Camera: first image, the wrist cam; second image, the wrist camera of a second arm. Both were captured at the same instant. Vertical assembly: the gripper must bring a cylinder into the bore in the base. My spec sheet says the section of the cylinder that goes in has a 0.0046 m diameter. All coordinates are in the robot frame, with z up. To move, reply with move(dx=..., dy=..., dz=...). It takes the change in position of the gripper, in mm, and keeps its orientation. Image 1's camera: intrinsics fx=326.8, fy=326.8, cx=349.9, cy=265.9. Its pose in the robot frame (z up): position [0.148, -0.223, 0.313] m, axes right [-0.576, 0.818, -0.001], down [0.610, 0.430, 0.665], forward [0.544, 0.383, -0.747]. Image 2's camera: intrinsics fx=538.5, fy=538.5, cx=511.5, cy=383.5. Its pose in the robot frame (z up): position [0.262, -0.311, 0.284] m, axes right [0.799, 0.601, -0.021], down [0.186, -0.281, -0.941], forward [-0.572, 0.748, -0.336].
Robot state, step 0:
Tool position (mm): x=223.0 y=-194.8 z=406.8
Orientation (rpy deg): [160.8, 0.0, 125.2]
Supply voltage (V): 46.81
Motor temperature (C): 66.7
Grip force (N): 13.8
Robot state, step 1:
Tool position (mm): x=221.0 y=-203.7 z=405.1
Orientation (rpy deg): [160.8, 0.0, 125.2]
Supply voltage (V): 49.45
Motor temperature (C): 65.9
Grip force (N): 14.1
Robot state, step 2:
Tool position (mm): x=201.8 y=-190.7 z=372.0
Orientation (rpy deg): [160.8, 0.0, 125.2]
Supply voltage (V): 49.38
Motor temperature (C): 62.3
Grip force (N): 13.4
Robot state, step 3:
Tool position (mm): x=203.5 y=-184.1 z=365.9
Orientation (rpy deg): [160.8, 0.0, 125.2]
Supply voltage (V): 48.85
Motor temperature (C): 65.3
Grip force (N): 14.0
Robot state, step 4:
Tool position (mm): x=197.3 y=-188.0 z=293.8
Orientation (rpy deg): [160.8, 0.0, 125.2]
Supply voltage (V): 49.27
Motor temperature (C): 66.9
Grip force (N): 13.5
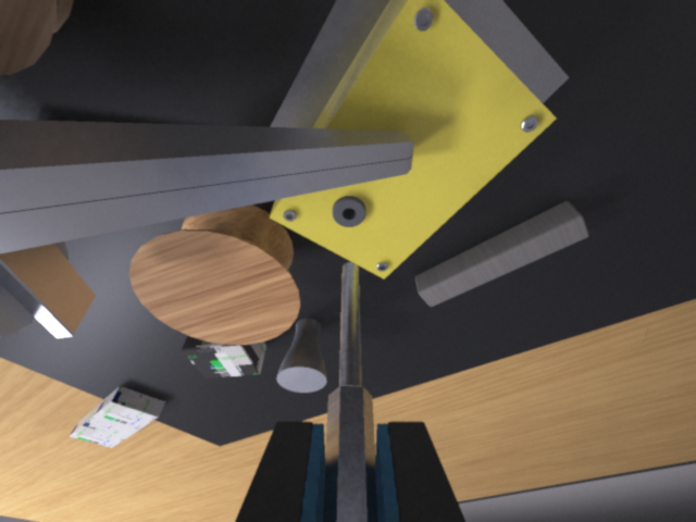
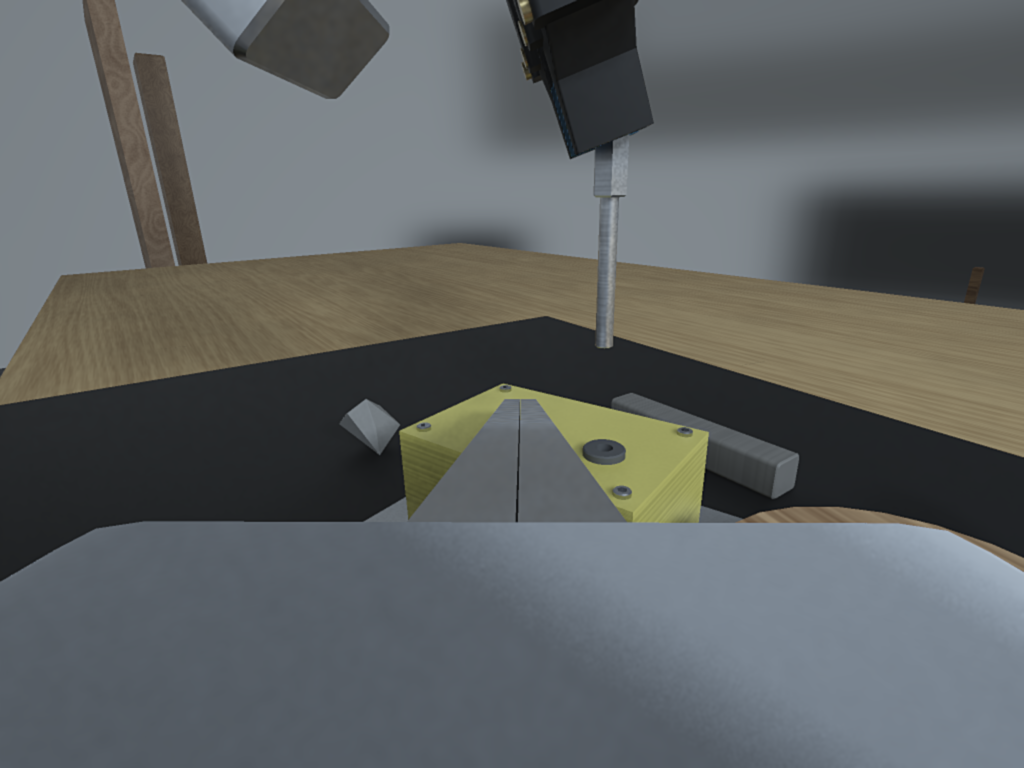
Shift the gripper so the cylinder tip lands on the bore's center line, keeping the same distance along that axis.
move(dx=1.2, dy=0.2, dz=0.0)
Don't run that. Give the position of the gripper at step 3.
x=203.5 y=-184.1 z=365.9
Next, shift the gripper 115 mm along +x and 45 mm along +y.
move(dx=115.0, dy=45.0, dz=0.0)
